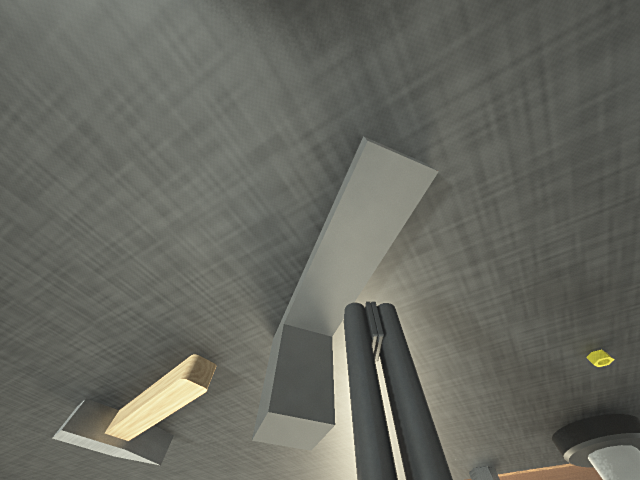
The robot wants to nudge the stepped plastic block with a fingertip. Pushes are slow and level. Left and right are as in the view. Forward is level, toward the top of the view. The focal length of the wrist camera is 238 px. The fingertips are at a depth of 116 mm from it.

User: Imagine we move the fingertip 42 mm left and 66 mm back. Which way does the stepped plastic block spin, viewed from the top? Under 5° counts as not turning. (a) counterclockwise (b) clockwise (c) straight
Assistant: c

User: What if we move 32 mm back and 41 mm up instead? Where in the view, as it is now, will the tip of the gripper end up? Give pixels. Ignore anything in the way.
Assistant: [376, 446]

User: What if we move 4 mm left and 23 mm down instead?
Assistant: [354, 283]

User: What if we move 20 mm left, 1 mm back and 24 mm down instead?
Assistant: [326, 283]
